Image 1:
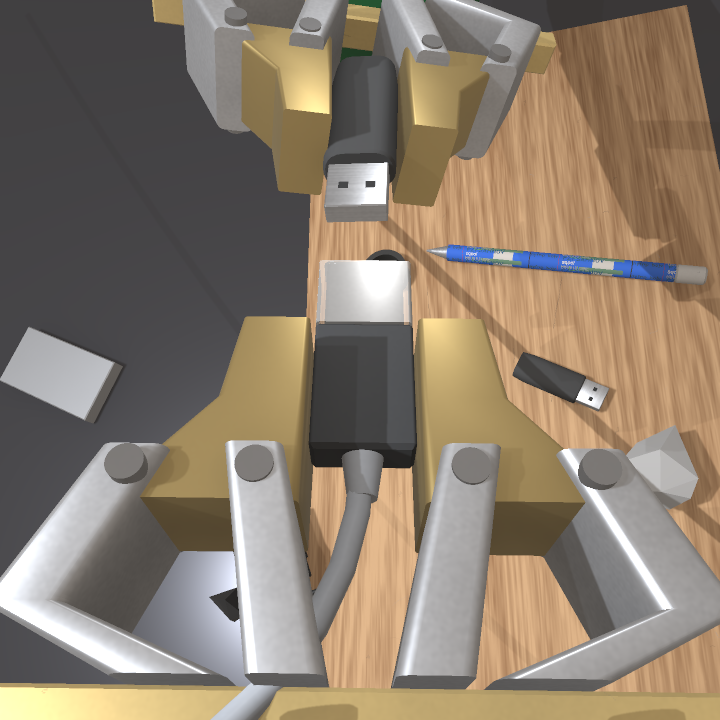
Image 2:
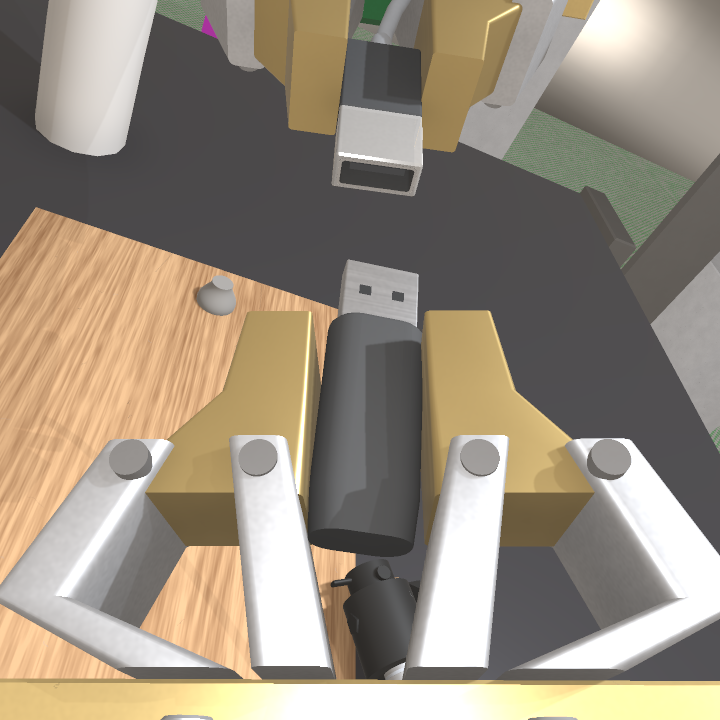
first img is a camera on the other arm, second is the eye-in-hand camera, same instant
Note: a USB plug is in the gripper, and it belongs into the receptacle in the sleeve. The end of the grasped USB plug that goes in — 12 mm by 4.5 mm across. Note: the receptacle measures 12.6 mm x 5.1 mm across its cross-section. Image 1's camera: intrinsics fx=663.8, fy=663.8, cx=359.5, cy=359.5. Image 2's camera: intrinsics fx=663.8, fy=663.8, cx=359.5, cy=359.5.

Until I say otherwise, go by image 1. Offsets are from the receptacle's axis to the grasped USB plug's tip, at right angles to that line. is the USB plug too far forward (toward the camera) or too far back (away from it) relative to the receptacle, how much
too far back, 4 mm
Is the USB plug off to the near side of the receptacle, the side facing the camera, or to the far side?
far
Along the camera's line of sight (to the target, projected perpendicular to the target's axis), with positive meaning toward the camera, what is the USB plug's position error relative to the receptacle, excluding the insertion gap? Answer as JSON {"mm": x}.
{"mm": -4}
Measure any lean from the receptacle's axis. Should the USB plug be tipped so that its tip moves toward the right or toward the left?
Its tip should move toward the right.
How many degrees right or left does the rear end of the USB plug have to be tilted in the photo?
2° left.
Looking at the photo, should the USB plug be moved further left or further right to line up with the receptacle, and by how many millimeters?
Further right, 2 mm
